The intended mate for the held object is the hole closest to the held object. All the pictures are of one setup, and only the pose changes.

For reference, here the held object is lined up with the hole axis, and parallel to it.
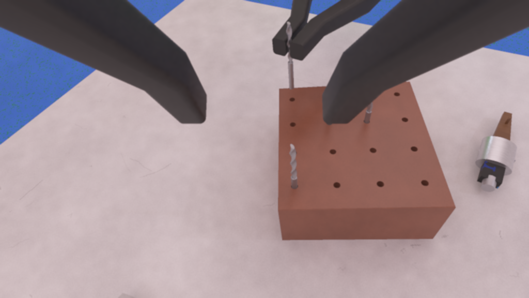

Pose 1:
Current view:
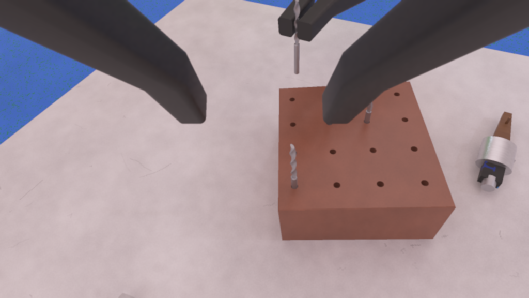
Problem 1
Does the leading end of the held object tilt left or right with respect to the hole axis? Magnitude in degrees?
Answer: left, 1°
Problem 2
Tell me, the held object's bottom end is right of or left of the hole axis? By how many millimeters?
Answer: right, 4 mm
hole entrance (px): [292, 99]
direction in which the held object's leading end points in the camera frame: [0.07, 0.62, 0.78]

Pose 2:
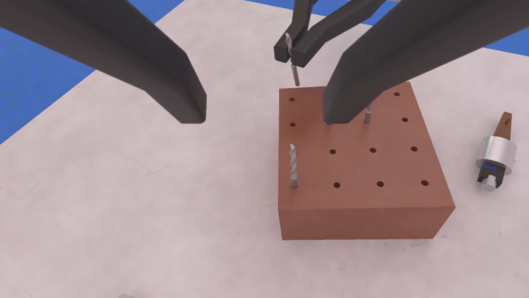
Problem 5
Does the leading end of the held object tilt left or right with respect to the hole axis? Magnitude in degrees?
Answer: right, 6°
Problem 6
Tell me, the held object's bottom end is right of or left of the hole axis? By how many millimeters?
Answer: right, 4 mm
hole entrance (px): [292, 99]
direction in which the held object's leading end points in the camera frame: [0.21, 0.41, 0.89]

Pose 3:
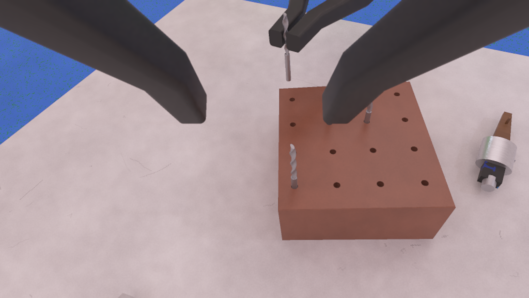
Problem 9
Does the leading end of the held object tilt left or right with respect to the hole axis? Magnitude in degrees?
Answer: 0°
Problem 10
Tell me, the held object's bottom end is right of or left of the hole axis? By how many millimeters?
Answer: left, 2 mm
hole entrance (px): [292, 99]
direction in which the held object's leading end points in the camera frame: [0.10, 0.60, 0.79]

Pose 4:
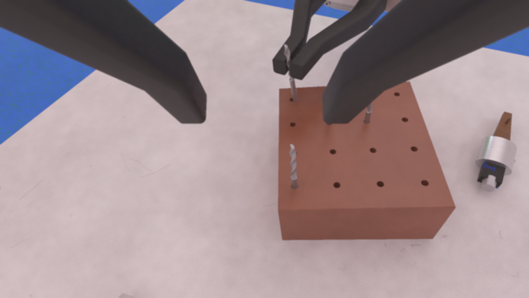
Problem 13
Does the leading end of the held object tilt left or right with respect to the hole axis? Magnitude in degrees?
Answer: right, 5°
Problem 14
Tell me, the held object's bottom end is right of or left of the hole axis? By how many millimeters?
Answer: right, 3 mm
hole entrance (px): [292, 99]
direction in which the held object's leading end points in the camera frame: [0.20, 0.54, 0.82]

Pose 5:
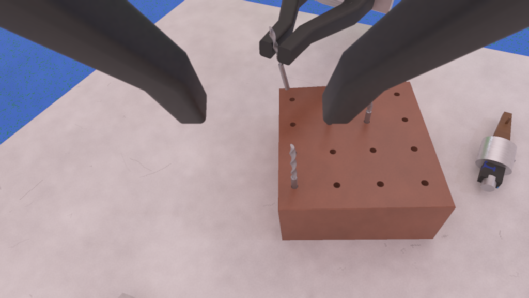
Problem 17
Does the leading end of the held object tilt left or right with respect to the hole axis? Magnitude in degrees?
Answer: right, 9°
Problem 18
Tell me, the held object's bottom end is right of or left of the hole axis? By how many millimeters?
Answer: left, 3 mm
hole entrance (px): [292, 99]
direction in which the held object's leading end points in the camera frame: [0.26, 0.59, 0.76]

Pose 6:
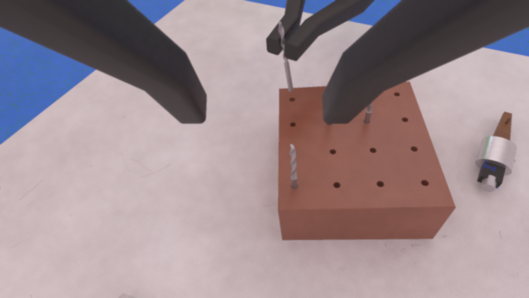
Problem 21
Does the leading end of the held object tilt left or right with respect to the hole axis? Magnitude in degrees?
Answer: right, 5°
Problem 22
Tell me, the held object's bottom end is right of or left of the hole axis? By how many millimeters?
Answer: left, 1 mm
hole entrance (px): [292, 99]
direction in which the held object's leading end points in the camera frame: [0.19, 0.70, 0.68]

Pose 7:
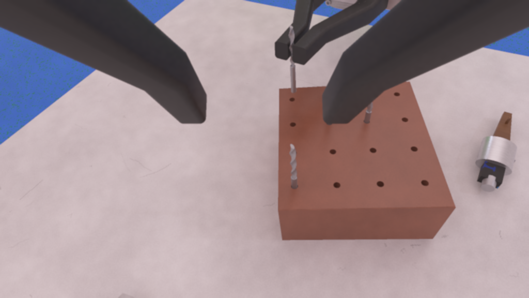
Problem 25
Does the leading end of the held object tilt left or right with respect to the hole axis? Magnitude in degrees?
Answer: 0°
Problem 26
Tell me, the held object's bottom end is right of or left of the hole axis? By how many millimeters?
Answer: right, 1 mm
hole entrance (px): [292, 99]
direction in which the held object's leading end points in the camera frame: [0.10, 0.62, 0.78]
